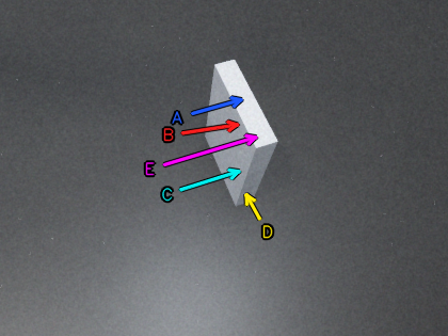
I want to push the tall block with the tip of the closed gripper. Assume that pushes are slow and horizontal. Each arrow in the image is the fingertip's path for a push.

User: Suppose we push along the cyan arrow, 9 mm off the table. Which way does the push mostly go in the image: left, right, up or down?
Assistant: right

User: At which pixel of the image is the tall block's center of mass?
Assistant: [235, 138]

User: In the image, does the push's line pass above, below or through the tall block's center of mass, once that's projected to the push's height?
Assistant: Below it

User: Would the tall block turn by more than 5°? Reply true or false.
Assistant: true
